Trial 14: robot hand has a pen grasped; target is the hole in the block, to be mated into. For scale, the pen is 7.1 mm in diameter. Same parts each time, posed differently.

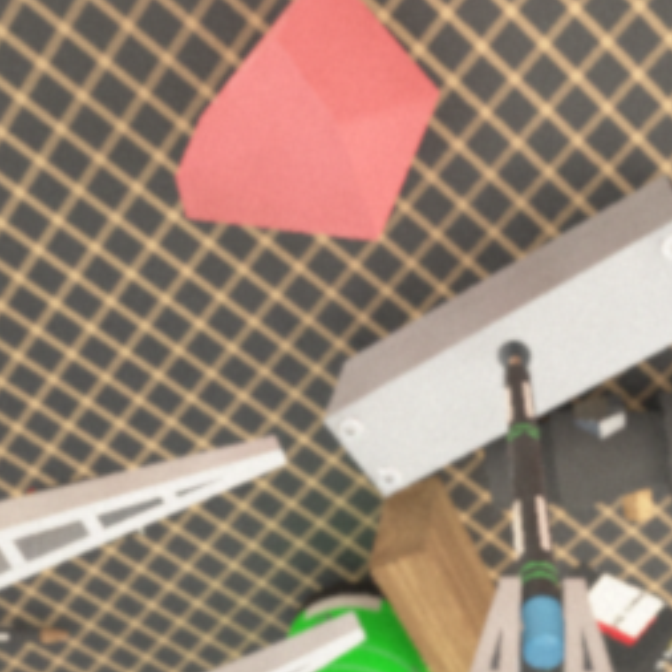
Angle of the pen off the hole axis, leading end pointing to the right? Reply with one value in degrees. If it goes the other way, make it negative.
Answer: -3
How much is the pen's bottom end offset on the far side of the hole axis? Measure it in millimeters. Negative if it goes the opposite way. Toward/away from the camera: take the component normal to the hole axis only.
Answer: -1
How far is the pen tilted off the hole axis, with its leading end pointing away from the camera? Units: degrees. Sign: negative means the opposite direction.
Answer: 1
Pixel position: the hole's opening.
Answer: [514, 356]
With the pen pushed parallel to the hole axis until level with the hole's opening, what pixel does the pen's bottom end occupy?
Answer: [515, 351]

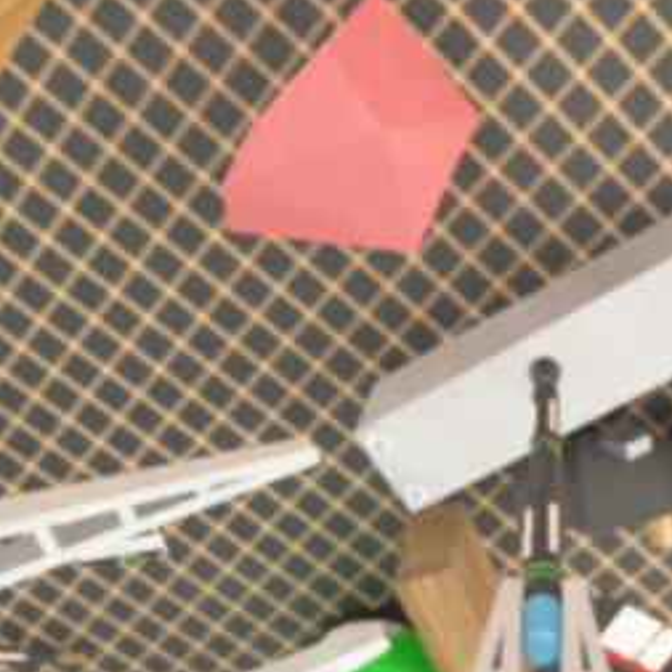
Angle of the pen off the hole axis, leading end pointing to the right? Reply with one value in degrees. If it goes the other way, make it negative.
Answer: 0
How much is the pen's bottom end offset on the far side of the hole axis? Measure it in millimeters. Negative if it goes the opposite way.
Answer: 0
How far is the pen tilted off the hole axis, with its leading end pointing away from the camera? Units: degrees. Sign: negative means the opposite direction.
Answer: 0
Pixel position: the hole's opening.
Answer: [544, 372]
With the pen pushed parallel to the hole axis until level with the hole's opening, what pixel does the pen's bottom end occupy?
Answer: [545, 371]

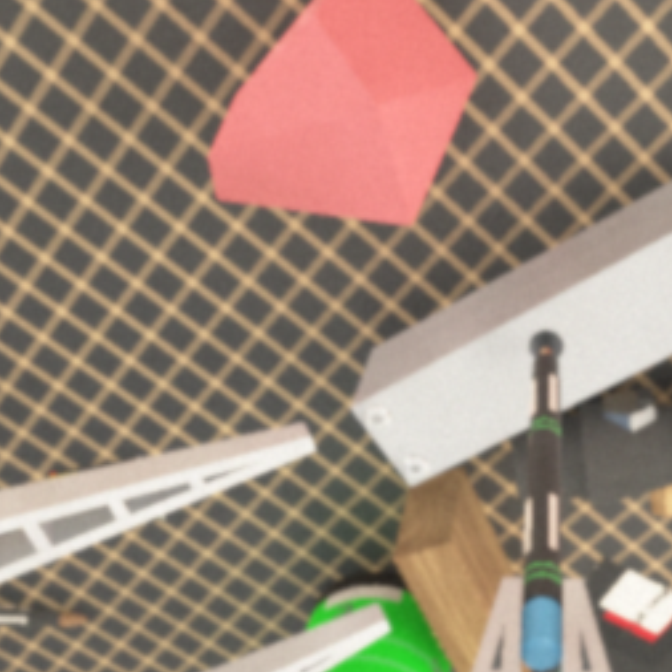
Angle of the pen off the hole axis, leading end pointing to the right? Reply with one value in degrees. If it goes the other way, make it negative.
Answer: 0
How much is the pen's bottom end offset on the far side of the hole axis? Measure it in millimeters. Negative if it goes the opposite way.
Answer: 0
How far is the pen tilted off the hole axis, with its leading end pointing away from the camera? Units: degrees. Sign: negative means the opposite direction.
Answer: 0
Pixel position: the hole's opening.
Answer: [546, 346]
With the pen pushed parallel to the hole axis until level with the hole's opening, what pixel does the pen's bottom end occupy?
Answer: [546, 346]

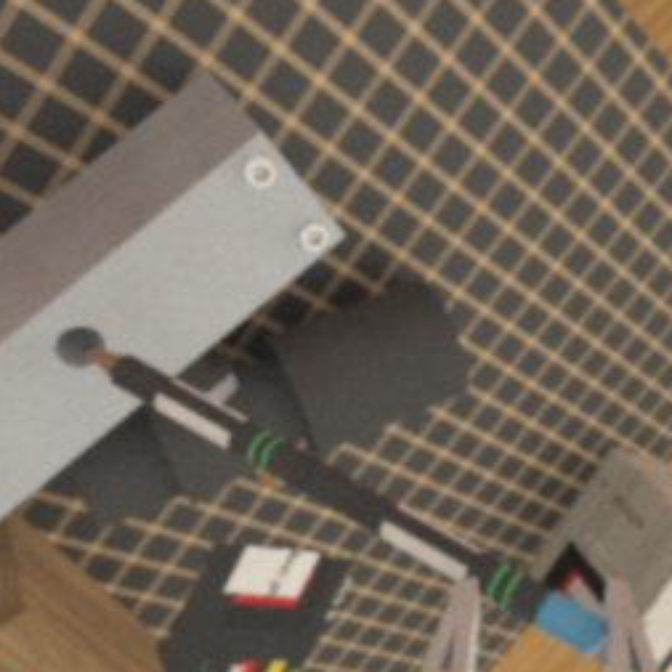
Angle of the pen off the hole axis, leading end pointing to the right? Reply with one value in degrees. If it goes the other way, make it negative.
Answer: -30
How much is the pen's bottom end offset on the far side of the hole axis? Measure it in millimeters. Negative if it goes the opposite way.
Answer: -2
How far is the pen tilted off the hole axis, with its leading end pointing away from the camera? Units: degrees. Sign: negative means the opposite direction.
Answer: -12
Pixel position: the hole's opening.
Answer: [80, 347]
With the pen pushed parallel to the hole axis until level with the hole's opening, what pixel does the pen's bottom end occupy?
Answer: [78, 339]

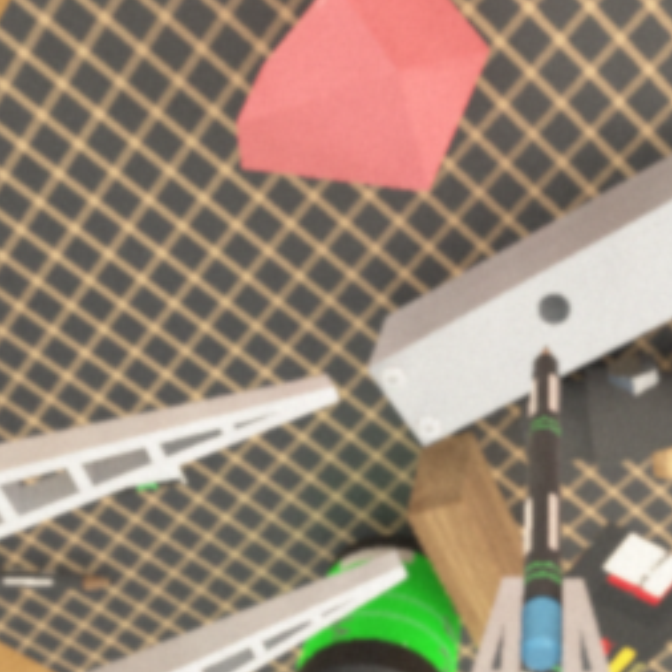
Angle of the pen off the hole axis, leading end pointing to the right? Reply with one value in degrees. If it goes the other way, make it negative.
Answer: 0
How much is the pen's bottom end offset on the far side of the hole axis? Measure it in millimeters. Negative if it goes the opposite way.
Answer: 3
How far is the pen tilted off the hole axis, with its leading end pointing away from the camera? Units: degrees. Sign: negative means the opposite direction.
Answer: 0
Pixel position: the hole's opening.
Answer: [554, 309]
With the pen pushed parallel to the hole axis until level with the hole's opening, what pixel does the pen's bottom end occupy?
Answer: [546, 319]

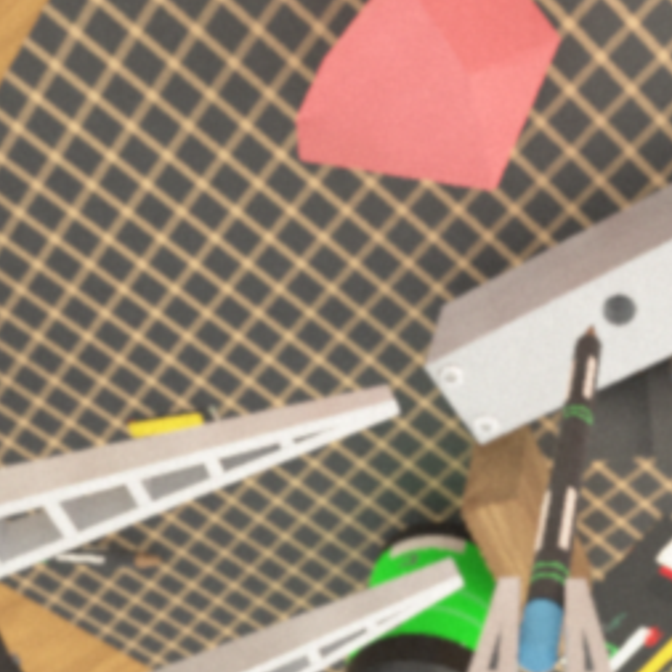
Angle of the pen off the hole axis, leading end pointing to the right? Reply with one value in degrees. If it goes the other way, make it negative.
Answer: 4
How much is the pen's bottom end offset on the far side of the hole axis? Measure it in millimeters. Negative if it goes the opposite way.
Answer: 0
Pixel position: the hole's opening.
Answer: [619, 310]
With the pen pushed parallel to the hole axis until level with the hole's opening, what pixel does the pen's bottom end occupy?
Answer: [592, 309]

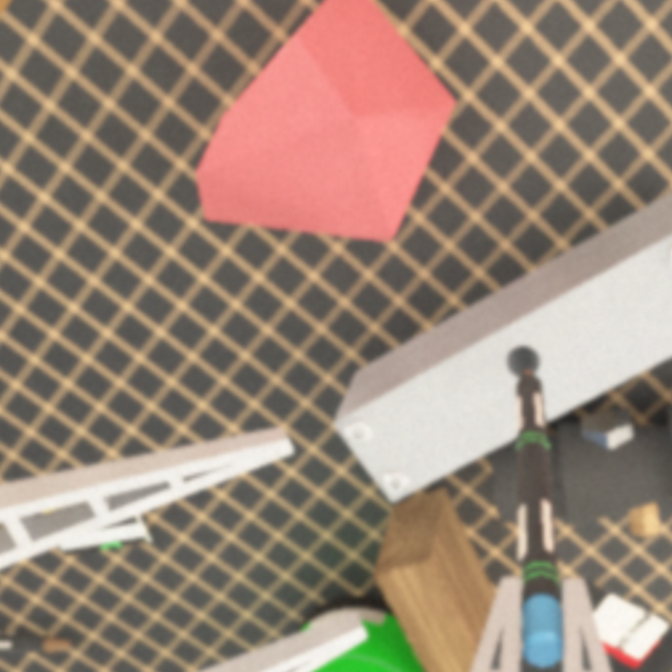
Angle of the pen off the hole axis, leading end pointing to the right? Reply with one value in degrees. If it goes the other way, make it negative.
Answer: -2
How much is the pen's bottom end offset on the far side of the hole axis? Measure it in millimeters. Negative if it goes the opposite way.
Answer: 0
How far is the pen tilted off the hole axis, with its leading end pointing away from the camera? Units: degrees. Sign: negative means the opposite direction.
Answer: 0
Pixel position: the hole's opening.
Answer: [523, 361]
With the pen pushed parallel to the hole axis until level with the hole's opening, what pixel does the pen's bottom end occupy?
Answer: [528, 362]

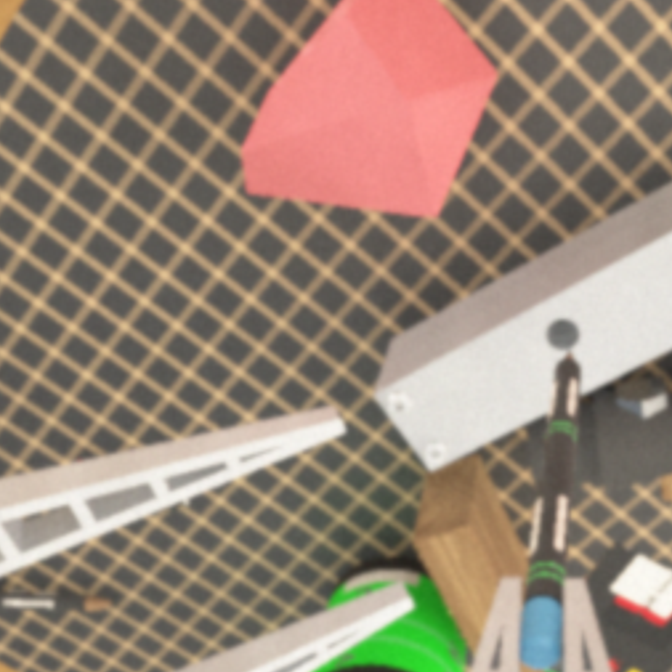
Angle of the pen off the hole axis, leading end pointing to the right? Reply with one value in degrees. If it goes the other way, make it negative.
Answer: 3
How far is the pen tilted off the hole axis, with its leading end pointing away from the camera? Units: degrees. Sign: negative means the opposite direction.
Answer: 1
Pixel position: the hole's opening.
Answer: [562, 334]
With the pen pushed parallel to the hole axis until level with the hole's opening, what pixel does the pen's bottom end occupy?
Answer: [569, 334]
